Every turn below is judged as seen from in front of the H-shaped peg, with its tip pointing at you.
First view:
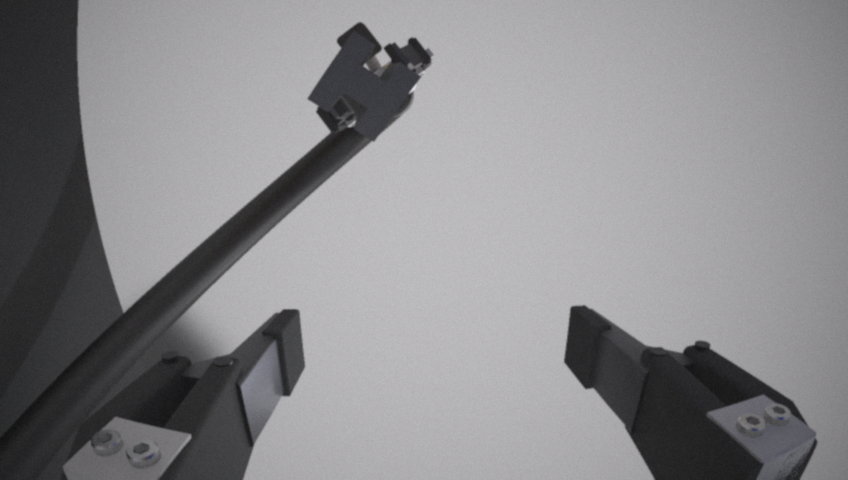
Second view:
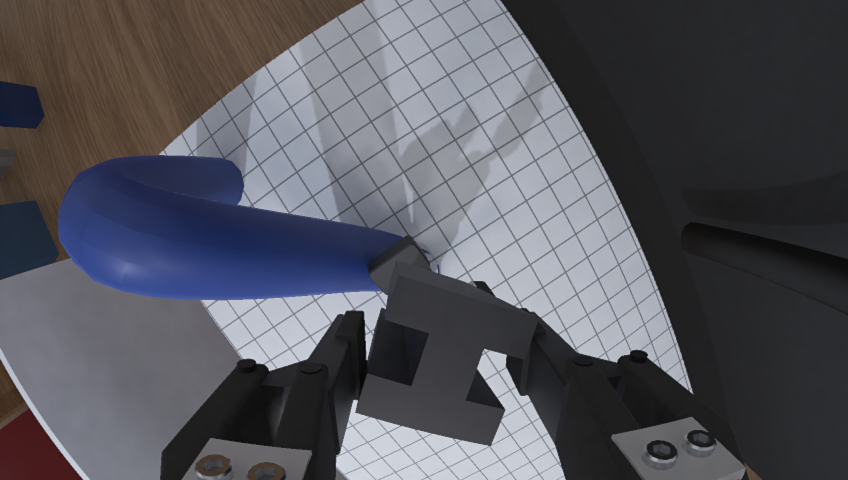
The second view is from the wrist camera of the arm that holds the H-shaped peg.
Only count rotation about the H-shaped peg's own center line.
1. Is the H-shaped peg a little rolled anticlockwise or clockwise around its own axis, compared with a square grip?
Anticlockwise

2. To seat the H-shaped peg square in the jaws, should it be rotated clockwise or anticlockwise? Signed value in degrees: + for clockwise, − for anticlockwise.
18.1
